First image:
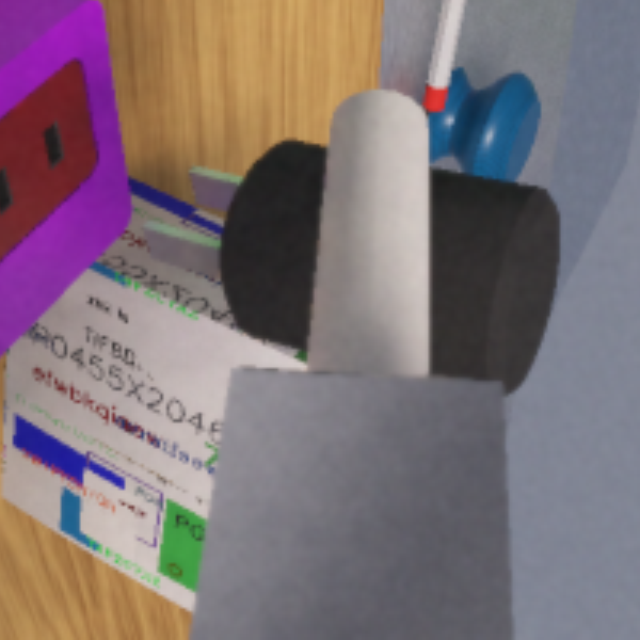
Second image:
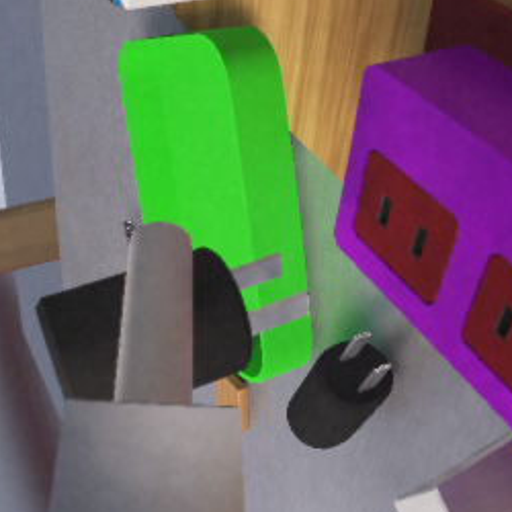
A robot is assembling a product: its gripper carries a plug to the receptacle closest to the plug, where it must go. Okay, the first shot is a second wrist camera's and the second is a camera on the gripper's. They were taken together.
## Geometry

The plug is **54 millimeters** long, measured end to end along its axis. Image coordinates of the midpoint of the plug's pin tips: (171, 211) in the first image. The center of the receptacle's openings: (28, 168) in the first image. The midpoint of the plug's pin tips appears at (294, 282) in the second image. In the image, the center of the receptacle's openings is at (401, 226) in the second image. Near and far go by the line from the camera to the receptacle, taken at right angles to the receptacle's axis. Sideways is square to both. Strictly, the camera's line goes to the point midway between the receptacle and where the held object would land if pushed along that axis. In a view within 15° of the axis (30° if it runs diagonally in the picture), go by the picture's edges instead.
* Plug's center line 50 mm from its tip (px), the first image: (506, 292)
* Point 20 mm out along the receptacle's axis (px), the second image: (331, 252)
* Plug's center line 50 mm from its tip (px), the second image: (70, 359)
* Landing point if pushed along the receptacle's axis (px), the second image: (394, 245)
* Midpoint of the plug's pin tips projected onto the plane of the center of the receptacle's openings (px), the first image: (23, 140)

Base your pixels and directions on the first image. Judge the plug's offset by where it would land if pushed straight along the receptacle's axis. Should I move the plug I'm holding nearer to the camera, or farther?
I should move it farther.

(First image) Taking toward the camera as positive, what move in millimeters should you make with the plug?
-5 mm

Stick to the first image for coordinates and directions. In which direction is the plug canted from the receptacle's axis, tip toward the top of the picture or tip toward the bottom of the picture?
Down

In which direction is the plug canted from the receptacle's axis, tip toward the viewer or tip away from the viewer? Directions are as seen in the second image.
Toward

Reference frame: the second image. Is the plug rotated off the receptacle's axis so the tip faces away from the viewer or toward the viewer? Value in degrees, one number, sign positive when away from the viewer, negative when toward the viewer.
-9
